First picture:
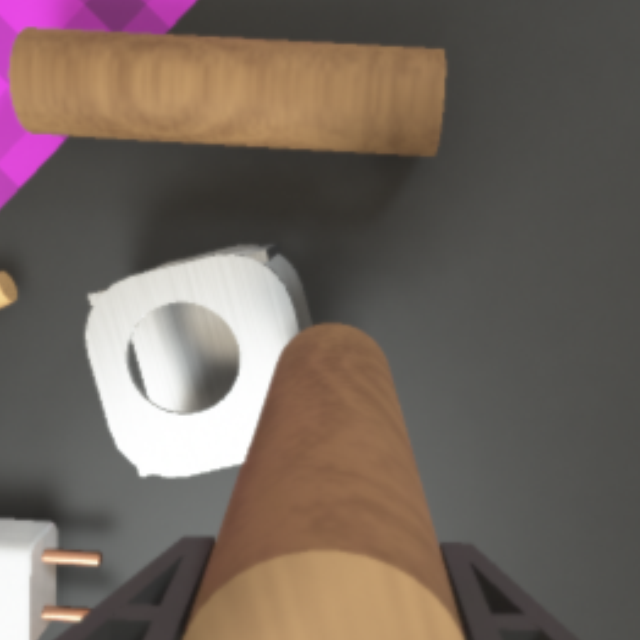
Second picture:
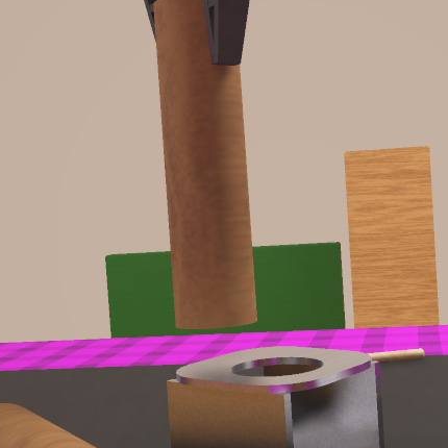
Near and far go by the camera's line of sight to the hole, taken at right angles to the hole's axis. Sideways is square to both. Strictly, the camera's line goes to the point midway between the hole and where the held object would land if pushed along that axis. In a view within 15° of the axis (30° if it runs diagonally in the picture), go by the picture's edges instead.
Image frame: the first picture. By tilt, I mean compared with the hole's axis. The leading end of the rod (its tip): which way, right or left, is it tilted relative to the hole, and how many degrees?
Left, 2°
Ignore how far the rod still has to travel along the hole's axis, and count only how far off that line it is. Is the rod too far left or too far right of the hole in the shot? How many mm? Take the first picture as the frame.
Right, 35.7 mm
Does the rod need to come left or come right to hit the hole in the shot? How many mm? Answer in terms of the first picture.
Left, 35.7 mm
